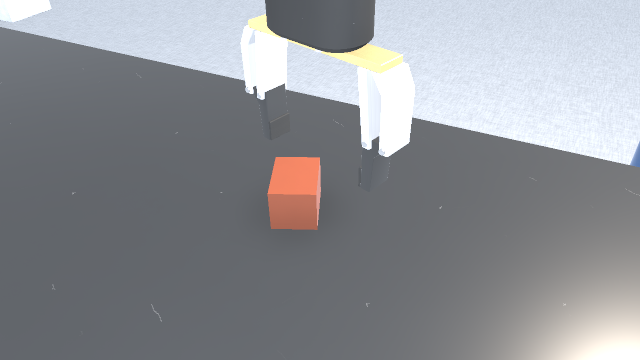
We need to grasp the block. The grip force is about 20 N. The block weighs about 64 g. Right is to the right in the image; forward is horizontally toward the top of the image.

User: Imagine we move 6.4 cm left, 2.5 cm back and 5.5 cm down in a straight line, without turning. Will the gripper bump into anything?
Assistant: Yes.
